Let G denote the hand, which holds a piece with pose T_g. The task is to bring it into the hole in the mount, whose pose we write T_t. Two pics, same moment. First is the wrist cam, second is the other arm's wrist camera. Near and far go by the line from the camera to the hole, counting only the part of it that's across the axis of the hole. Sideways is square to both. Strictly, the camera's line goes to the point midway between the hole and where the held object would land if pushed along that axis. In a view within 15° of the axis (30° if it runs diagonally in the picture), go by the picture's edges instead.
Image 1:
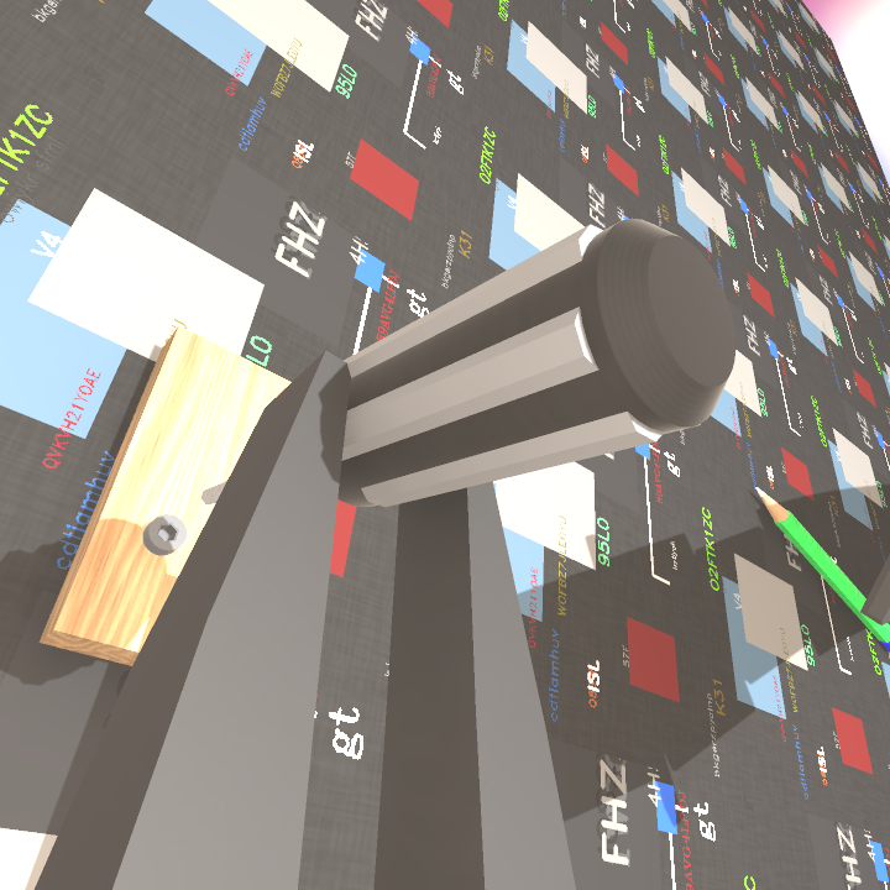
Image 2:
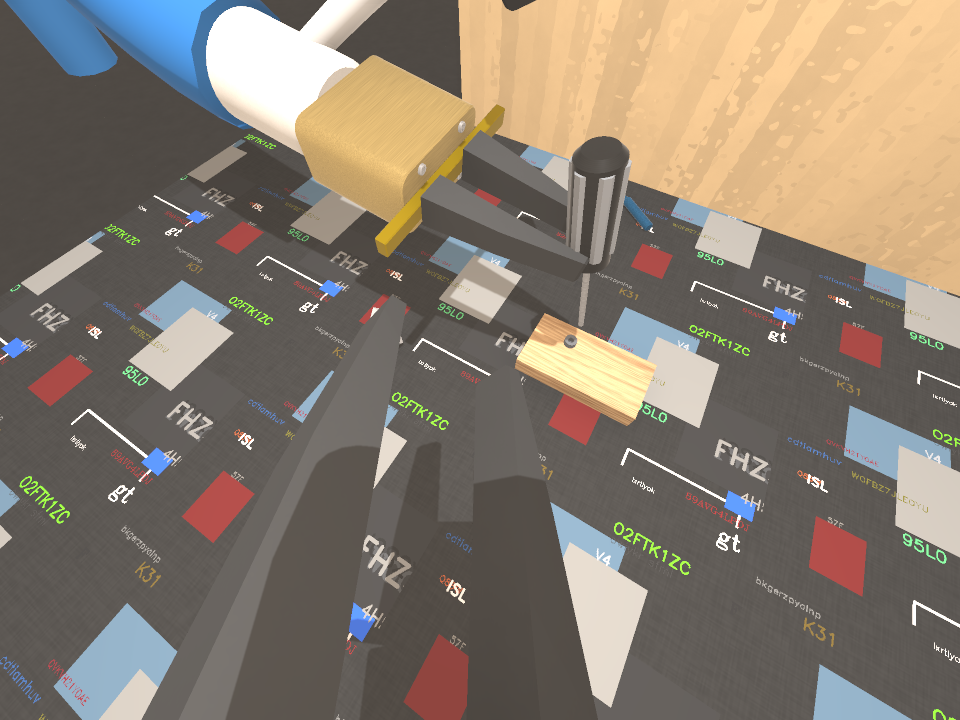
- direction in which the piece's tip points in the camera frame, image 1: [-0.64, 0.21, 0.74]
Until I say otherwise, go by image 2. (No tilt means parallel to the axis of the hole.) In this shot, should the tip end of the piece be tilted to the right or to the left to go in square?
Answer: It should be tilted to the left.
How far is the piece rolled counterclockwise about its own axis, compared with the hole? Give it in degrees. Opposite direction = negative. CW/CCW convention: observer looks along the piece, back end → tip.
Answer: 0
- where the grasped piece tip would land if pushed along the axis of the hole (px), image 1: (173, 527)
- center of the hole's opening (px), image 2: (571, 339)
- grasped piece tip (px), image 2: (580, 324)
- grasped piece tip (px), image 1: (208, 497)
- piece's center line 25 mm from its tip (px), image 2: (583, 299)
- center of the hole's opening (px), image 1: (168, 532)
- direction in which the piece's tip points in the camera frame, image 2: [0.17, 0.49, 0.86]
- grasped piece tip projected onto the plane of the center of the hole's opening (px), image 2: (573, 341)
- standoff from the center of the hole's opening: 20.9 mm
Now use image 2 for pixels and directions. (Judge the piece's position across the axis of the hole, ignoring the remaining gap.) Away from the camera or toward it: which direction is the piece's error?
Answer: Toward the camera.
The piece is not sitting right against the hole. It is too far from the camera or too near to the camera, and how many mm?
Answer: Too near to the camera, by 0.8 mm.
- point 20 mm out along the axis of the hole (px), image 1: (201, 504)
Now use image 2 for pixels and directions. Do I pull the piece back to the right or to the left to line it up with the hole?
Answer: left
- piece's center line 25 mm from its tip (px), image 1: (262, 476)
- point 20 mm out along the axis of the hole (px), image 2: (578, 323)
